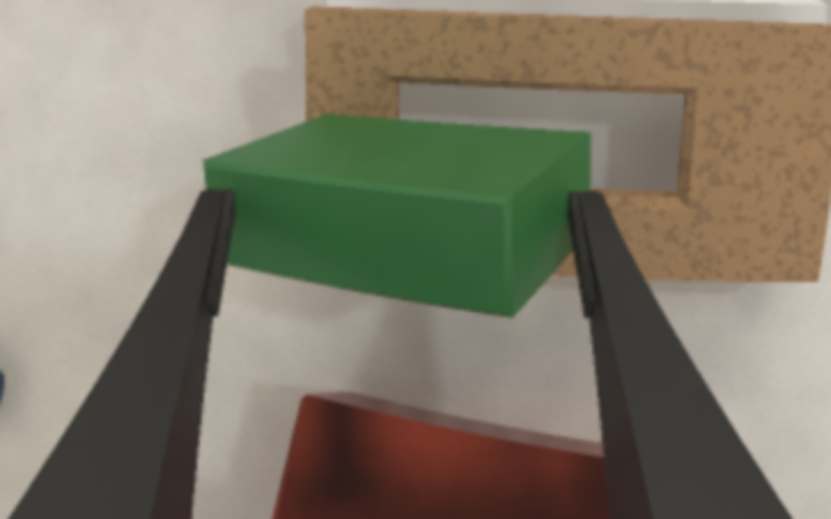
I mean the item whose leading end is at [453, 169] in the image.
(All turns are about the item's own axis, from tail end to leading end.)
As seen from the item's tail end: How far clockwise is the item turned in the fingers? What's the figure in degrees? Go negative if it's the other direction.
-3
